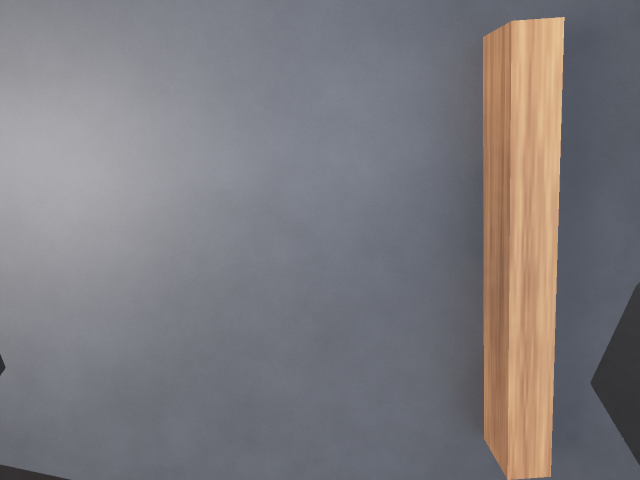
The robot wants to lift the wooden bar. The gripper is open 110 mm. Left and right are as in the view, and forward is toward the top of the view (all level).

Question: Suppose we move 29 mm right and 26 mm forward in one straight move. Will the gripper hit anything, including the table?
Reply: No

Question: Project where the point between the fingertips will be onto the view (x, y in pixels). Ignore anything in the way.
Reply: [478, 180]

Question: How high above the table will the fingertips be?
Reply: 136 mm

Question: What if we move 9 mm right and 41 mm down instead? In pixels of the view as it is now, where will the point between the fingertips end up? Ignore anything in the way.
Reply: [339, 267]

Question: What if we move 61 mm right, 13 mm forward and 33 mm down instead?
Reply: [562, 219]

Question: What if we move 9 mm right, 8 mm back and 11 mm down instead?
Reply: [351, 341]

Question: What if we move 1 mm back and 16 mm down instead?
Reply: [305, 301]

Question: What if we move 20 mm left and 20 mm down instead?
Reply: [214, 292]
